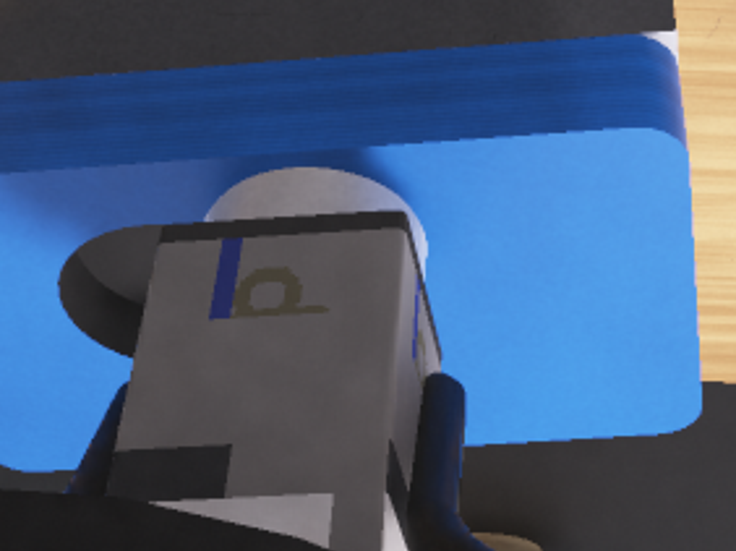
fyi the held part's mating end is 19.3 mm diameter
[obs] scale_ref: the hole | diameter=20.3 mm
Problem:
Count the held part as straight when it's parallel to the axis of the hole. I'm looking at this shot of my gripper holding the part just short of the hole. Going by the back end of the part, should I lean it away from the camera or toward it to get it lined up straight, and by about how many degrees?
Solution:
Toward the camera, 4°
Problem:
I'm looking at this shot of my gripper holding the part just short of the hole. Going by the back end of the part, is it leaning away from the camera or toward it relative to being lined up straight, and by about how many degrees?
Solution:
Away from the camera, 4°
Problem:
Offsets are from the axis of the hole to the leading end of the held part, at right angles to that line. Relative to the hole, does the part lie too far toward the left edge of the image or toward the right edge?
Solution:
It lies too far toward the right edge.
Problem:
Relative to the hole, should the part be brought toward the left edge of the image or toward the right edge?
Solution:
It should be brought toward the left edge.
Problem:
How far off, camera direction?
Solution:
13 mm too close to the camera.
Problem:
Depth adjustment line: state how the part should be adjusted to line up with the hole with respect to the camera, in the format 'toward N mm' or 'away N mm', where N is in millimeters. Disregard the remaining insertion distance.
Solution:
away 13 mm
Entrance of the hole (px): (170, 298)
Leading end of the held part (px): (315, 233)
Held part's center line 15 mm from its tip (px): (296, 391)
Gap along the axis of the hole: 1 mm
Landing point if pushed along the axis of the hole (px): (316, 224)
